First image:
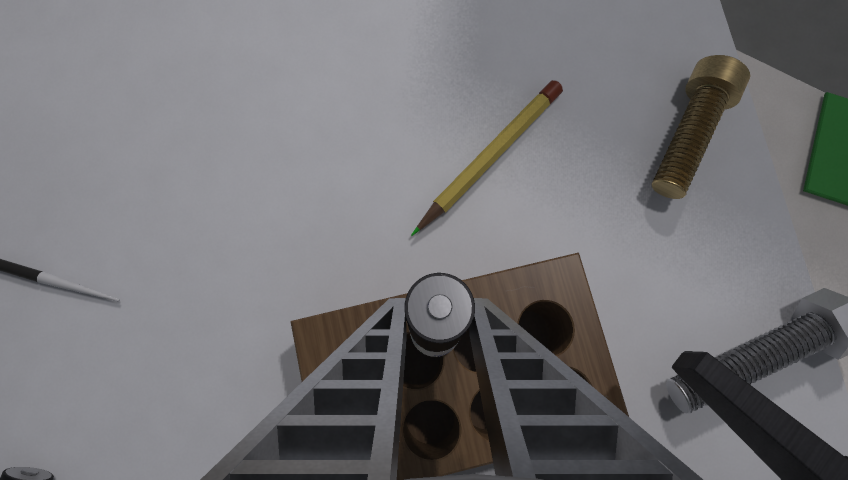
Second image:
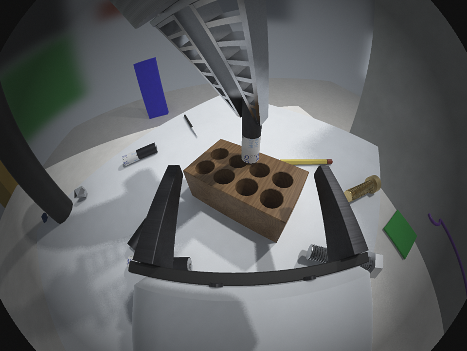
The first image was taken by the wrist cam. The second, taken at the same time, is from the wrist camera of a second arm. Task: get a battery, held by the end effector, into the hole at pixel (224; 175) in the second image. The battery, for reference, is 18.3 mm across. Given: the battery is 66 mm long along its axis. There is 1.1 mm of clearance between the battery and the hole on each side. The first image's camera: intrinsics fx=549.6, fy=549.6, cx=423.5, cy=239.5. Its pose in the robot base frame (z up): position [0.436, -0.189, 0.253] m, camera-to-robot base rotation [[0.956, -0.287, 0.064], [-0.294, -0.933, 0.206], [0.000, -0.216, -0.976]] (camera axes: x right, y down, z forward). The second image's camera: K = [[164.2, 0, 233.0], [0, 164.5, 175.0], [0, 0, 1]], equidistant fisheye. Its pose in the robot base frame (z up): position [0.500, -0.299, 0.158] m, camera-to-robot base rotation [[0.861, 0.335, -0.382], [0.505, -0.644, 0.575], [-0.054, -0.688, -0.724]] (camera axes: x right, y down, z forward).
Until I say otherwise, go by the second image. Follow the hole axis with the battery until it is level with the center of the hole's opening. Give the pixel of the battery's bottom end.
(250, 159)
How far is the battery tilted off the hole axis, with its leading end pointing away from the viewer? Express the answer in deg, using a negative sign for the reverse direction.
-2
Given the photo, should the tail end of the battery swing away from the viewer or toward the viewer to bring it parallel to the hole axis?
Toward
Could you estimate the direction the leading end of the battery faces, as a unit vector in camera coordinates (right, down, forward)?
[0.02, 0.71, 0.70]
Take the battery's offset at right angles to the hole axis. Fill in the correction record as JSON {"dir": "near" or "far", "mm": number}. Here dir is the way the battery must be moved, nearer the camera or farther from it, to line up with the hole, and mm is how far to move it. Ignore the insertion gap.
{"dir": "near", "mm": 22}
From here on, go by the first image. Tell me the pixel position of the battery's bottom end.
(435, 331)
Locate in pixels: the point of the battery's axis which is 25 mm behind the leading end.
(436, 324)
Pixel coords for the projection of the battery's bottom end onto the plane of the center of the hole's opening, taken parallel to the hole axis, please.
(435, 331)
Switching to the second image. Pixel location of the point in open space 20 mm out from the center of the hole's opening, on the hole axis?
(221, 160)
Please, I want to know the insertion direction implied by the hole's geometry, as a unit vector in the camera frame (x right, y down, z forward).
[0.05, 0.69, 0.72]
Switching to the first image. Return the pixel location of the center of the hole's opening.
(431, 429)
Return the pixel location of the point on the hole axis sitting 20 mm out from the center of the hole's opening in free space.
(432, 437)
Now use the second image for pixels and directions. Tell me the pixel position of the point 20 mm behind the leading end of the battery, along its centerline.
(251, 142)
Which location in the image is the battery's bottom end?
(250, 158)
